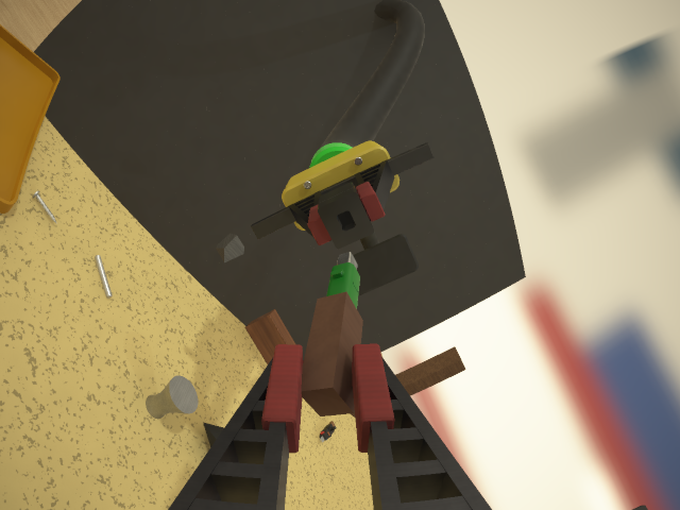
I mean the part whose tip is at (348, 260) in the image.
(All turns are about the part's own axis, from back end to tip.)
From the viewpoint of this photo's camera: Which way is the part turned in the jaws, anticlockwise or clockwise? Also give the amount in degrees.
anticlockwise, 25 deg

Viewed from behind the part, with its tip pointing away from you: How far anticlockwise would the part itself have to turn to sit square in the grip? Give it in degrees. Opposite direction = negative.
-25

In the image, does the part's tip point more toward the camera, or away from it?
away

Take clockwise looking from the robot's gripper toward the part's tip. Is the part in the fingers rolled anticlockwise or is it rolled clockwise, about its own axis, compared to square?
anticlockwise
